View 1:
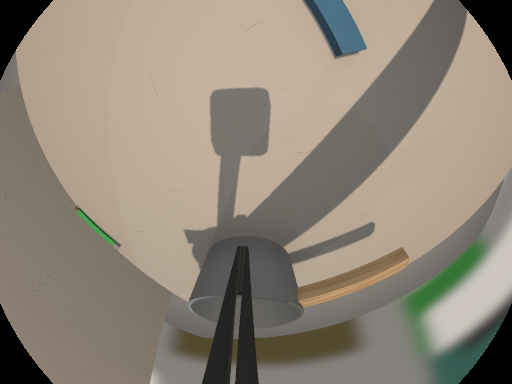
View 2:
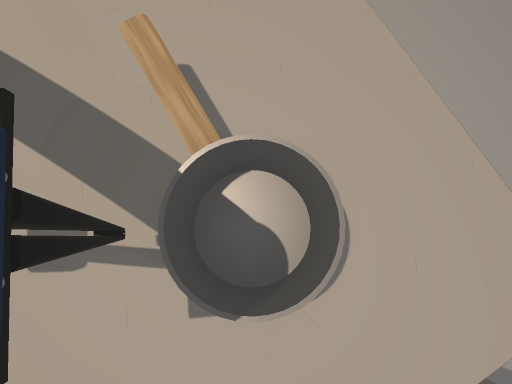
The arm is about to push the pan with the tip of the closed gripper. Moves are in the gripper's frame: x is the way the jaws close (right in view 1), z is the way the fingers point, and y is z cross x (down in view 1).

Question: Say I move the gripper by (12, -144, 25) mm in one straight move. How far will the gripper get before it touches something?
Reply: All the way

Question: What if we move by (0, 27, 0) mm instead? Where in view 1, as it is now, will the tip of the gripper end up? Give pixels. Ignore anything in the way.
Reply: (244, 268)

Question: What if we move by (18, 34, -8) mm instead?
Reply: (267, 282)

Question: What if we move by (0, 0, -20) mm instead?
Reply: (240, 273)

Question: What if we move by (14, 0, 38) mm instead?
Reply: (262, 213)

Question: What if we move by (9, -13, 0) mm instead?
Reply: (256, 235)

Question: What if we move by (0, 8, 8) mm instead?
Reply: (244, 247)

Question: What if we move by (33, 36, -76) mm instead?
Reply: (291, 365)

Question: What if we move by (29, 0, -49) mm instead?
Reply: (293, 317)
